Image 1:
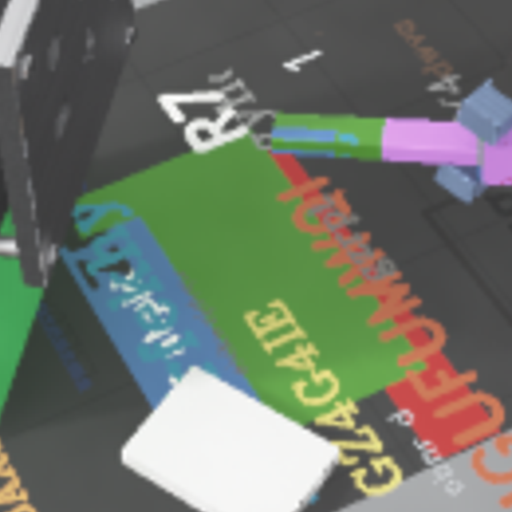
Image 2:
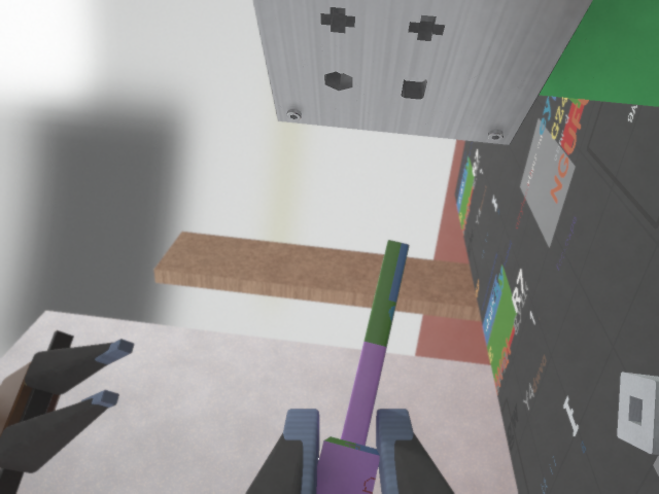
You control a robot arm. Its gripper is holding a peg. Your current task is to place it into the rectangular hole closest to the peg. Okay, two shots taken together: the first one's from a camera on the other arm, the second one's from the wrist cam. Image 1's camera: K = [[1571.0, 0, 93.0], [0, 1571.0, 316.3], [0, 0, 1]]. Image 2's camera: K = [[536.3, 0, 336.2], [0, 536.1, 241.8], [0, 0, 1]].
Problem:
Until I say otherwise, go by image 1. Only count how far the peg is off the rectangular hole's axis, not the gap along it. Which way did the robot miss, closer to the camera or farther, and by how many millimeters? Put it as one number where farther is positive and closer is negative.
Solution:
+2 mm
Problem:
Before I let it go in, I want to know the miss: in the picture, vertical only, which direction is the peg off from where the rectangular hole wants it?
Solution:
Up
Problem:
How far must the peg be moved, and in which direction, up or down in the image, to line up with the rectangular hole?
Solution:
3 mm down
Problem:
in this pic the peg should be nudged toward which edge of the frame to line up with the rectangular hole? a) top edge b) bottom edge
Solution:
b
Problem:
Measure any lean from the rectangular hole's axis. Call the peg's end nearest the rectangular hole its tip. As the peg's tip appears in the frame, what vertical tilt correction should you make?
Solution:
Tip tilted up
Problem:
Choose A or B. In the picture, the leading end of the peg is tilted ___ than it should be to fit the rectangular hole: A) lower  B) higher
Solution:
A
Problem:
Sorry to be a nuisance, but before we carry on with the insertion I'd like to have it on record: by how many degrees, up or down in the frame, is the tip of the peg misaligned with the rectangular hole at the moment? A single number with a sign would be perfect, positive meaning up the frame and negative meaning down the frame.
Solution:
-5°
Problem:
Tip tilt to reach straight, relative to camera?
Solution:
5° toward the camera.
